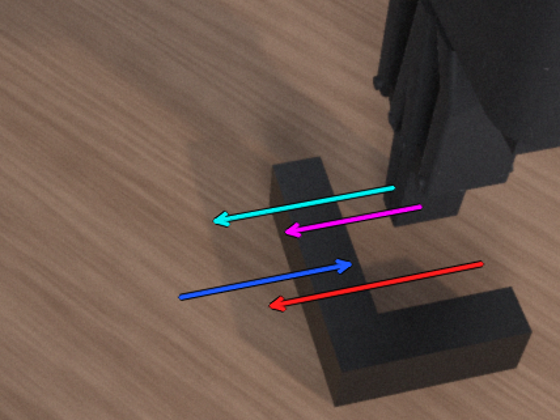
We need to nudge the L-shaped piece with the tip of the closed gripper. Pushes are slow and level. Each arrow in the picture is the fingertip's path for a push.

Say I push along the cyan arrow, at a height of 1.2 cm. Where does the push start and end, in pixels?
From [392, 187] to [216, 220]

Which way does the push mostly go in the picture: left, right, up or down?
left

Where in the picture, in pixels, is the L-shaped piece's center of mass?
[369, 299]

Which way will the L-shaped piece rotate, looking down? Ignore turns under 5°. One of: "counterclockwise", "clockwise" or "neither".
counterclockwise
